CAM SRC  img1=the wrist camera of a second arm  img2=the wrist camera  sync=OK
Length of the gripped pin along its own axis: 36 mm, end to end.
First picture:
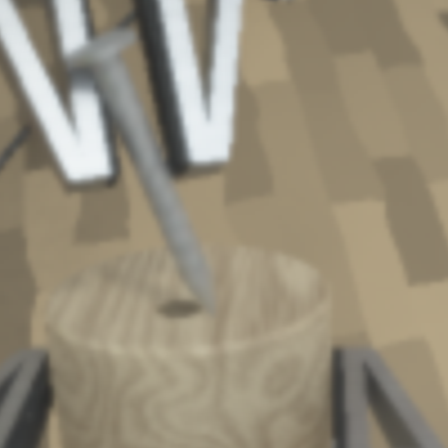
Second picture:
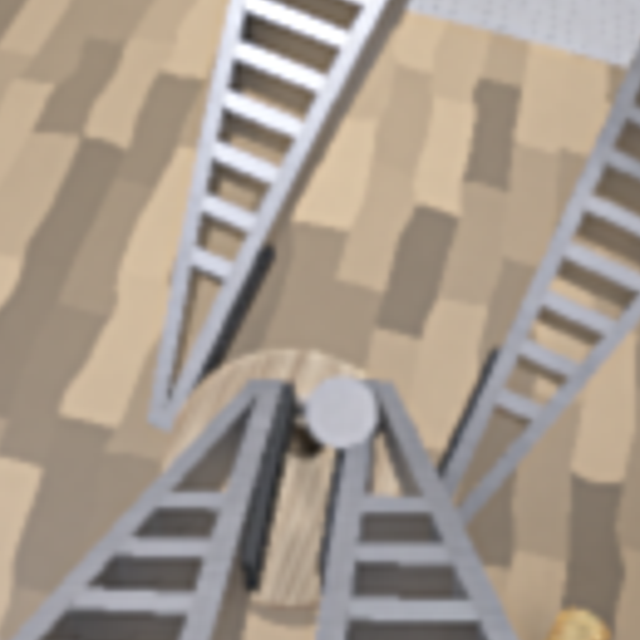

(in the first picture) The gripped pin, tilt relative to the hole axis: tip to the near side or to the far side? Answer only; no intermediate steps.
Far side
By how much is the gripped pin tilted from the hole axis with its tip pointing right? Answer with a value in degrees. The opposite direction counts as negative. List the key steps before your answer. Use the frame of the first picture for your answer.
Tip at (213, 315)
30 mm back along its center line: (117, 90)
If it were straight, that would be at (203, 66)
The difference has a component of 86.0 px left
At about 9.14 px/mm, that's 86.0 / 9.14 = 9.4 mm
Its rear end leans asin(9.4 / 30) = 18° that way, so its tip points right
Answer: 18
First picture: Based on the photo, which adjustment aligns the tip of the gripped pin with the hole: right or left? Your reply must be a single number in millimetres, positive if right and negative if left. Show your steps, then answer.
Tip at (213, 315), hole at (179, 308)
Gap along the axis ≈ 0.2 mm
Pushed straight in, it lands at (213, 316)
Its miss has a component of 33.8 px right
Scale that way ≈ 8.19 px/mm
Offset = 33.8 / 8.19 = 4.1 mm
Answer: -4.1
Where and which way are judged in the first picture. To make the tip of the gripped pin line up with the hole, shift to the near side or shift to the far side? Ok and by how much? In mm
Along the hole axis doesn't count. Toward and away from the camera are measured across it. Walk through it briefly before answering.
Tip at (213, 315), hole at (179, 308)
Gap along the axis ≈ 0.2 mm
Pushed straight in, it lands at (213, 316)
Its miss has a component of 10.1 px to the near side
Scale that way ≈ 3.14 px/mm
Offset = 10.1 / 3.14 = 3.2 mm
Answer: Far side, 3.2 mm
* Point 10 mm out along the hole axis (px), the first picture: (174, 231)
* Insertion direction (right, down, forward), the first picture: [0.01, 0.88, 0.47]
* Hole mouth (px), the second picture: (305, 440)
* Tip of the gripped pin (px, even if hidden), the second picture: (284, 410)
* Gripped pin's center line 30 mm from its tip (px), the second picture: (331, 411)
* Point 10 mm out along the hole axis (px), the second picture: (295, 442)
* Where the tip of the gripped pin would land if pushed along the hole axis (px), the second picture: (284, 410)
